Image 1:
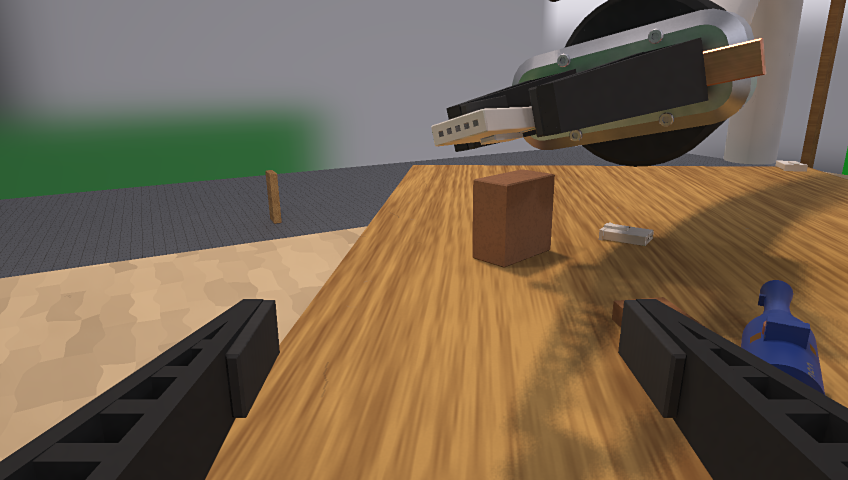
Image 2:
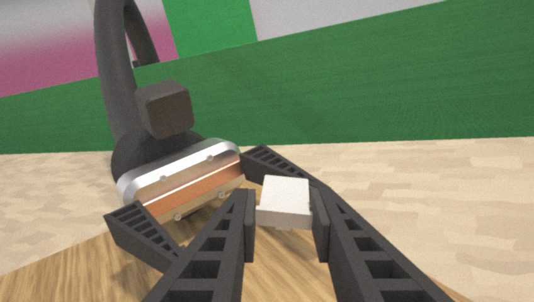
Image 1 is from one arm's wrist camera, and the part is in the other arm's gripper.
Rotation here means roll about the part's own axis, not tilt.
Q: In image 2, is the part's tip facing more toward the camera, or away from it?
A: Away
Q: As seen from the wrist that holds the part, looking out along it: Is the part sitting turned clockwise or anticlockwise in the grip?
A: Clockwise
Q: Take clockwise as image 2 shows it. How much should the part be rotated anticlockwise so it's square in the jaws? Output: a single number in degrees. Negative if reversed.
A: +4
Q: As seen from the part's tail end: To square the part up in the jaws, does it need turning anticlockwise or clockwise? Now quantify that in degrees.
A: 4 deg anticlockwise
